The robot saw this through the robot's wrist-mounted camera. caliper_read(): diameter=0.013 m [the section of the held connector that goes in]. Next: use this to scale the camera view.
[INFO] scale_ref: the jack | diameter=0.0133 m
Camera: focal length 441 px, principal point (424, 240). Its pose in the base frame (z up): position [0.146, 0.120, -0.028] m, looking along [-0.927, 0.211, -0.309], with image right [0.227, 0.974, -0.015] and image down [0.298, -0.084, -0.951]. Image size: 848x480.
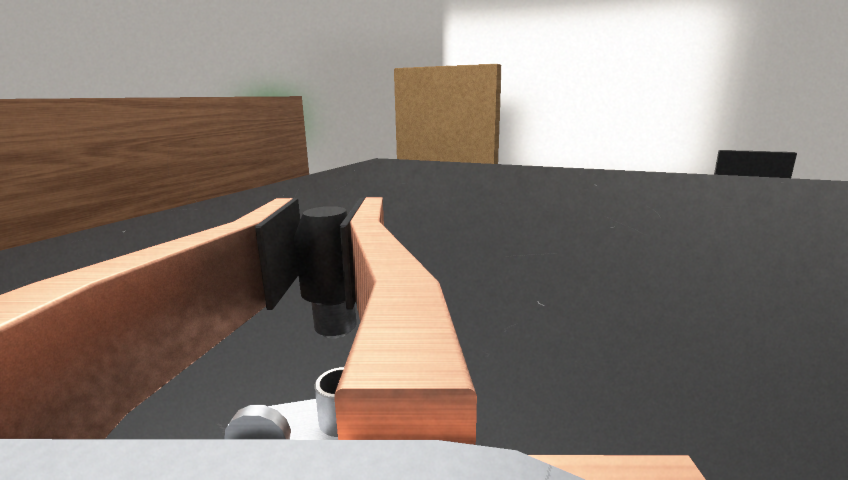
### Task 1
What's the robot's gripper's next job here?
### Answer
It's lined up and straight, so guide it straight in.

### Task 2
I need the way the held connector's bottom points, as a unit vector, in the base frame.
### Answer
[0.00, 0.01, -1.00]

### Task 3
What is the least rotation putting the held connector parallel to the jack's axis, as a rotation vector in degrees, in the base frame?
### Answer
[0, 0, 0]
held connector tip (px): (336, 330)
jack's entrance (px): (340, 381)
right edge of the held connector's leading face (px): (350, 328)
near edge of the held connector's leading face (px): (336, 338)
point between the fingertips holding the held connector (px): (331, 232)
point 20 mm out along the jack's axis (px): (335, 326)
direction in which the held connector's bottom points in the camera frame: [0.02, 0.95, 0.31]
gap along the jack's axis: 18.6 mm
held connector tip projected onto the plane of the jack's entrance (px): (340, 381)
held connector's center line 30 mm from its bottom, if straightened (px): (328, 240)
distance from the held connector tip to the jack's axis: 0.1 mm
